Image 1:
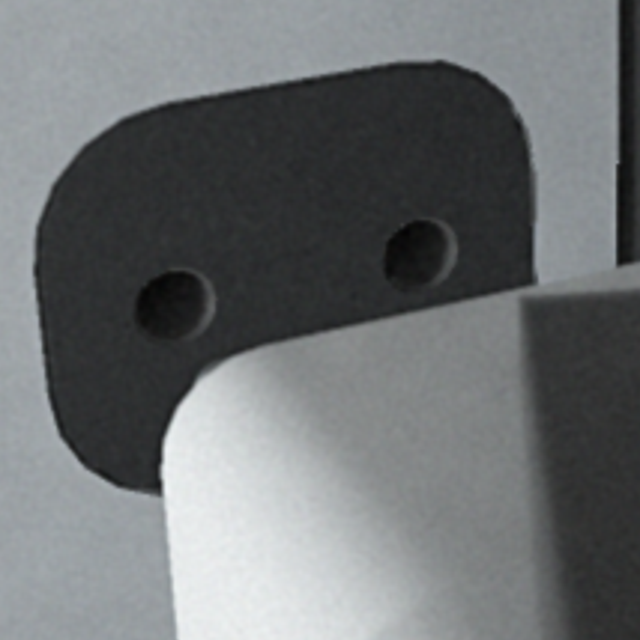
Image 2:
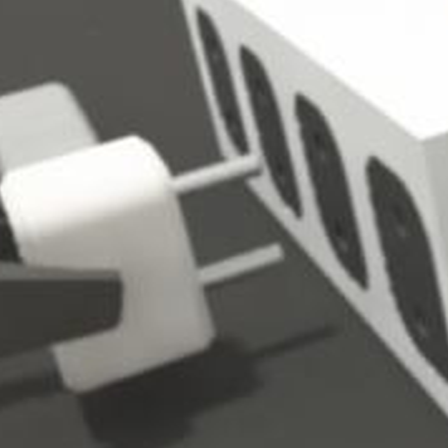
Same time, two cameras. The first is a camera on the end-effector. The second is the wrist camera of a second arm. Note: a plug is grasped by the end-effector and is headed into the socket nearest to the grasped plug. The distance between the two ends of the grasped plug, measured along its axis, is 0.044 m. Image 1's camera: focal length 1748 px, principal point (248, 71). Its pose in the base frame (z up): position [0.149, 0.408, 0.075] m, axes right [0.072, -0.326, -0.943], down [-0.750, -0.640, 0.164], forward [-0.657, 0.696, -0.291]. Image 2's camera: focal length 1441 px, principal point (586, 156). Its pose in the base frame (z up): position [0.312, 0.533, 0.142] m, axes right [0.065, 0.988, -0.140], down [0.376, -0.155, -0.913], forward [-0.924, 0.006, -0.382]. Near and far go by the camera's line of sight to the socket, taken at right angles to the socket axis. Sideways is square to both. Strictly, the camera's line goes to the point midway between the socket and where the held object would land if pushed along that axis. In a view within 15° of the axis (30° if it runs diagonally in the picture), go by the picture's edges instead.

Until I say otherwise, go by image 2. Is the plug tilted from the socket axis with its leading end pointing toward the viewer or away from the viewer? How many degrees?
0°
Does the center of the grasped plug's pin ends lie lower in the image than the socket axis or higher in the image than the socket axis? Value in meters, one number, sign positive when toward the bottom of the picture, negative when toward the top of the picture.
0.000
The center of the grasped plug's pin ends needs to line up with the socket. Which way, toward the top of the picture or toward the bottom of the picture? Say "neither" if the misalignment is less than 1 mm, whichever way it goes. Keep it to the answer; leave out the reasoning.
neither
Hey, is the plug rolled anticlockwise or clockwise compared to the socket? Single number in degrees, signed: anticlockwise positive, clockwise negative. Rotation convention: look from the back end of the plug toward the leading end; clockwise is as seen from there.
0
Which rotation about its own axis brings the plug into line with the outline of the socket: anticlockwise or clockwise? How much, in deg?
0°
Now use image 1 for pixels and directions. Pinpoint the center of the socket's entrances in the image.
(300, 280)
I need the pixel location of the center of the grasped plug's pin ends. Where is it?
(359, 353)
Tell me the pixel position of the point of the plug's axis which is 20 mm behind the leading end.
(497, 506)
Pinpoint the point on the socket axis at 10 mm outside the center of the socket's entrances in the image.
(352, 339)
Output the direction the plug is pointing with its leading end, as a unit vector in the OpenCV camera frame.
[-0.33, -0.28, 0.90]
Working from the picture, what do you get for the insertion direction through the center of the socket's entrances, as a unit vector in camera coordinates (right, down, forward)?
[-0.33, -0.29, 0.90]
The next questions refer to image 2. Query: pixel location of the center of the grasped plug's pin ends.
(271, 209)
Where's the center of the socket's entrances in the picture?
(330, 192)
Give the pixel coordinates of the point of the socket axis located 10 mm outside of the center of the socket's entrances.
(280, 208)
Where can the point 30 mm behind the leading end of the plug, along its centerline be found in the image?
(113, 260)
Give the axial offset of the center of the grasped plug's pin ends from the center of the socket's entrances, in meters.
0.012 m
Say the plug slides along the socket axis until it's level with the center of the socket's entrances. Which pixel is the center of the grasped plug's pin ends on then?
(330, 191)
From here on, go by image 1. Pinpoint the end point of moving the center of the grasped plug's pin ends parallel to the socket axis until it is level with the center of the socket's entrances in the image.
(297, 284)
